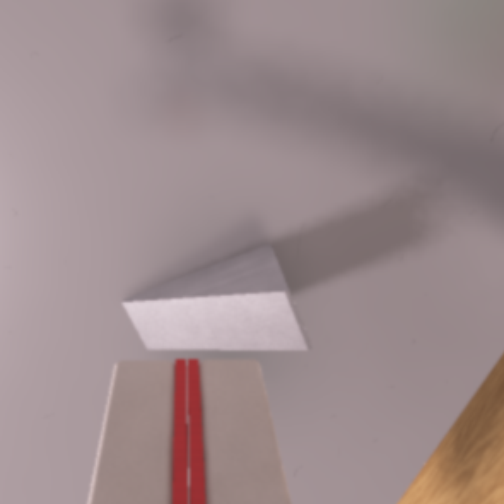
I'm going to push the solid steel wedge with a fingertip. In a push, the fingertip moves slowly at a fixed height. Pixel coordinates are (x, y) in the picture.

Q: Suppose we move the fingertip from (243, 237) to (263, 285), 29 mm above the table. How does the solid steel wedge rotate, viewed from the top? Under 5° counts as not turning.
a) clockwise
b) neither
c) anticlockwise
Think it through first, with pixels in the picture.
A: In the picture, it goes mostly down.
The center of mass is at (230, 305). Projected to the push's height, it's at (233, 319).
The push's line passes right of the center of mass.
Pushing down, right of the center of mass, turns it clockwise.
Answer: a
